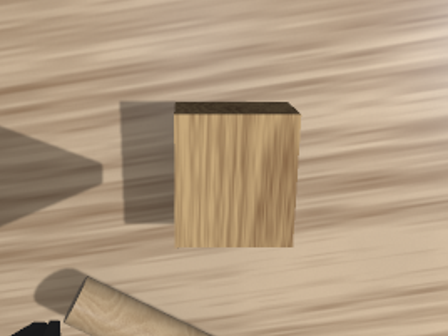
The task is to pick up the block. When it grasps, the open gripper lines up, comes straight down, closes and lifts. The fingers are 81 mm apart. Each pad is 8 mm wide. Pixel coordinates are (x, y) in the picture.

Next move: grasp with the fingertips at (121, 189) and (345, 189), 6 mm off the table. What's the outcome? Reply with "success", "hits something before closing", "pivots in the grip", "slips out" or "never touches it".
success
